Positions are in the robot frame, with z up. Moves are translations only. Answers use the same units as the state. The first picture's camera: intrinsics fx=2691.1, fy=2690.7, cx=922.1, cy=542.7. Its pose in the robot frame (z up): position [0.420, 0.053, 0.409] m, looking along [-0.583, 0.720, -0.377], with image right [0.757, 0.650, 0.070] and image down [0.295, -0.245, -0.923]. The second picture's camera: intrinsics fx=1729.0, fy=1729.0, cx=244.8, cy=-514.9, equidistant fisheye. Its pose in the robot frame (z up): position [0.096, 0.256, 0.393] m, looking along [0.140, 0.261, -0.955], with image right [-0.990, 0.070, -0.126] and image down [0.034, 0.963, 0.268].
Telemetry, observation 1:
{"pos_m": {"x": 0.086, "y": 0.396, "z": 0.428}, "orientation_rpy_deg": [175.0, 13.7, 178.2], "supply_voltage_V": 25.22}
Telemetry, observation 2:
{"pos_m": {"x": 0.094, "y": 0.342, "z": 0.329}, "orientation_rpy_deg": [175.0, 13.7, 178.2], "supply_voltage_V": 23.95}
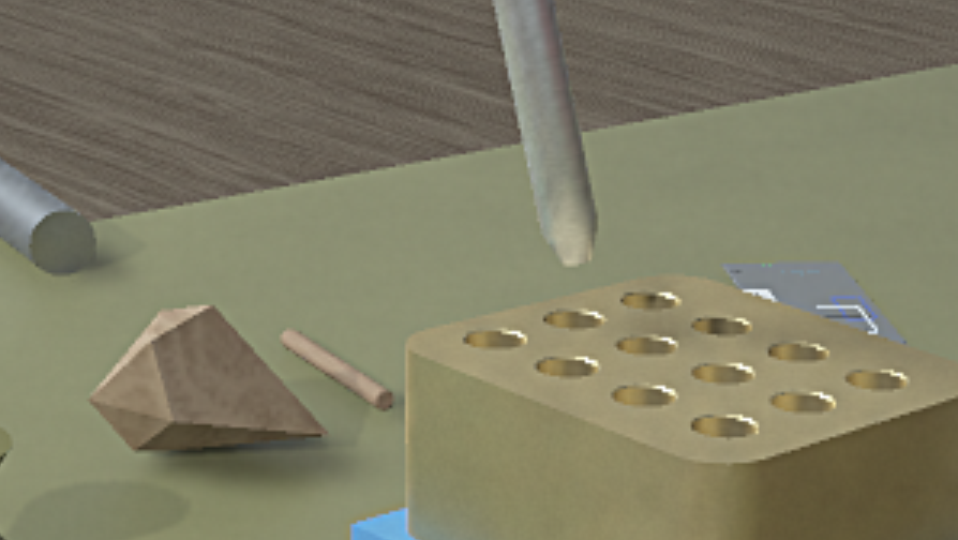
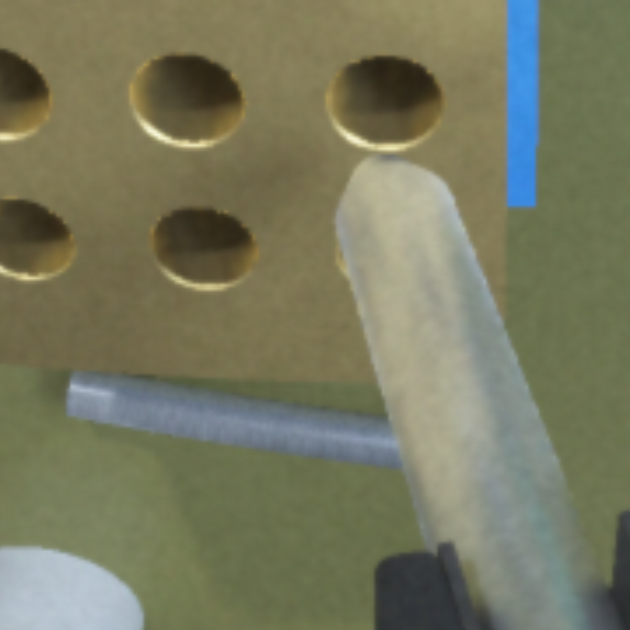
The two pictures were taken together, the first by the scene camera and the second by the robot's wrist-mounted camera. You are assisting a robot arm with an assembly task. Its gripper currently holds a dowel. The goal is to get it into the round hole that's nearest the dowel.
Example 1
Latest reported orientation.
[175.0, 13.7, 178.2]
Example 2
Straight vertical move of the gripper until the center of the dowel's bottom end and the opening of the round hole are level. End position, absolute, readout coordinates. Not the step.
{"x": 0.094, "y": 0.342, "z": 0.319}
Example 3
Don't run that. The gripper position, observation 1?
{"x": 0.086, "y": 0.396, "z": 0.428}
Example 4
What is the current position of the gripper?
{"x": 0.094, "y": 0.342, "z": 0.329}
